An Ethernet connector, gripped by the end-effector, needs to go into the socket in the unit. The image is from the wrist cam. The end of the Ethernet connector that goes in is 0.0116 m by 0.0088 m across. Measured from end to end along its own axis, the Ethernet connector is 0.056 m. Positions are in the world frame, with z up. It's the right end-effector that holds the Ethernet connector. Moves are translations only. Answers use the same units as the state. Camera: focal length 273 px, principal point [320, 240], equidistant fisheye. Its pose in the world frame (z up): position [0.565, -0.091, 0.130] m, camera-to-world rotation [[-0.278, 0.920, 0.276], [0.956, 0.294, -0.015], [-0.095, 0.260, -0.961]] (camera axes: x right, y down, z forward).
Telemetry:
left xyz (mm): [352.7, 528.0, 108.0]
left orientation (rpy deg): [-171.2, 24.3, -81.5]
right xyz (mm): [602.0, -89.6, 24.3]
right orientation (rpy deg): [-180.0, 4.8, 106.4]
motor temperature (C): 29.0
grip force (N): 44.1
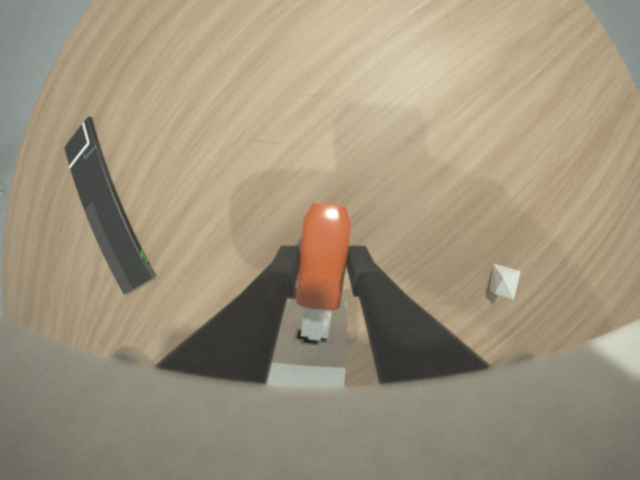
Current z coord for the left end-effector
108.0 mm
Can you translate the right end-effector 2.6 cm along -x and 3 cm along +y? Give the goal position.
[576.0, -59.6, 24.3]
